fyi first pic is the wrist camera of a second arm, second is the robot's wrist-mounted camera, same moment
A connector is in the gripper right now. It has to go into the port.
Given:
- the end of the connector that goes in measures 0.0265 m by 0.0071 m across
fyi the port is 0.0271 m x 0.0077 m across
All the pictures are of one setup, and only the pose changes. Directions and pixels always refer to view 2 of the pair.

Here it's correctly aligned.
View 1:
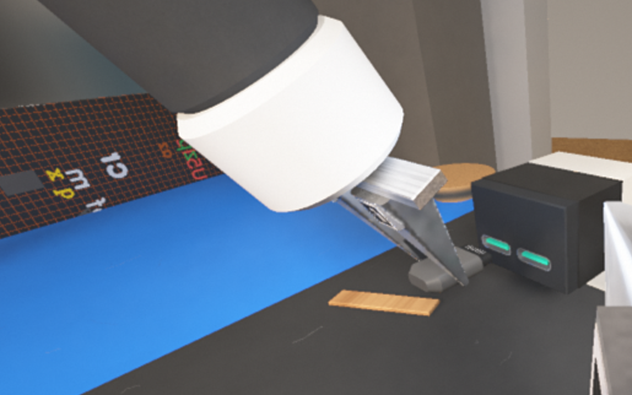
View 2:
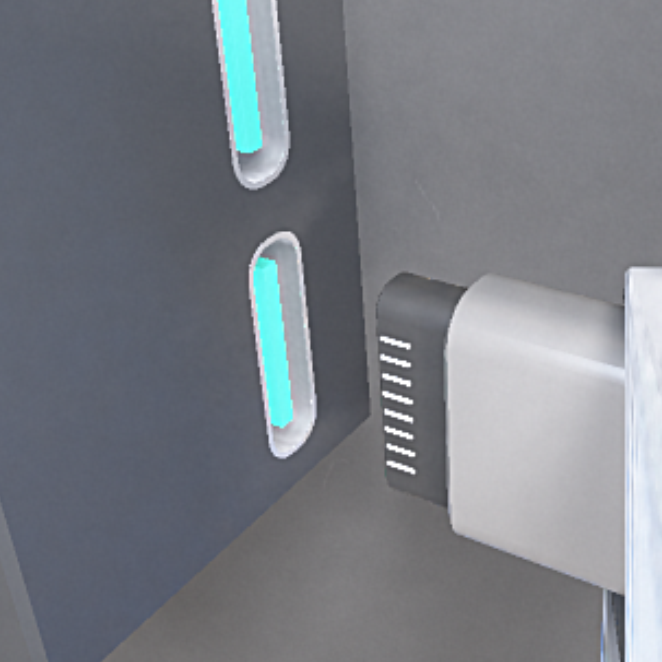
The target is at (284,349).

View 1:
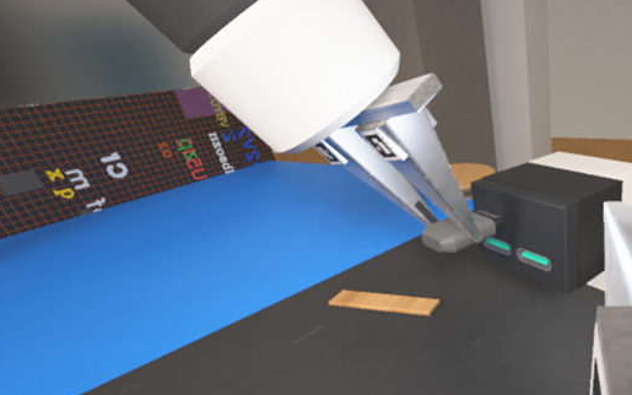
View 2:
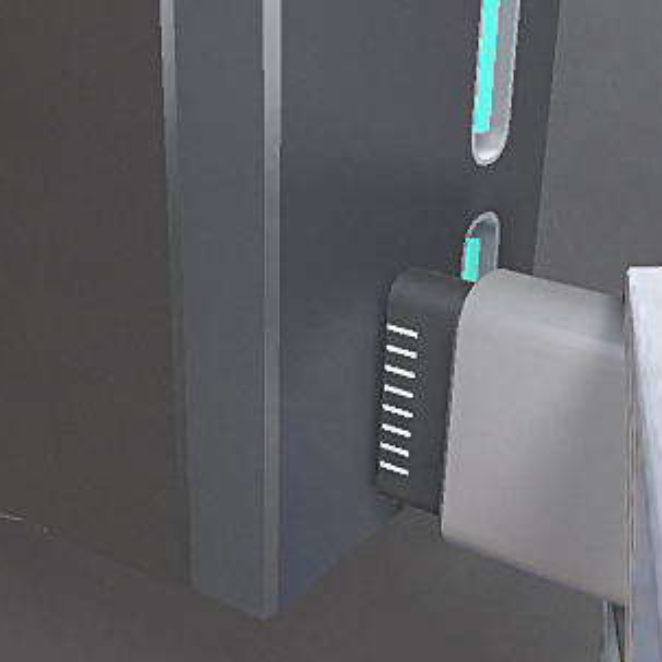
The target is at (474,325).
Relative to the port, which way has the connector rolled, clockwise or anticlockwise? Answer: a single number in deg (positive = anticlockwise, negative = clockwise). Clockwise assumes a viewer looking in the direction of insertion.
-1

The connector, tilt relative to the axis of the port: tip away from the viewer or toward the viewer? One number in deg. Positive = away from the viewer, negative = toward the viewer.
0

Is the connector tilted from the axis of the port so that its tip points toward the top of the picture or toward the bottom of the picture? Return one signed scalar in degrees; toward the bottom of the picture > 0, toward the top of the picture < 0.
0

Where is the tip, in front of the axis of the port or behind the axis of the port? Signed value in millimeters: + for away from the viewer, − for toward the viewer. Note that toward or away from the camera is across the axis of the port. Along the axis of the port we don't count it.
-17.7

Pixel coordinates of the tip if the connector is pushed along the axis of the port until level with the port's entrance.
(387,381)
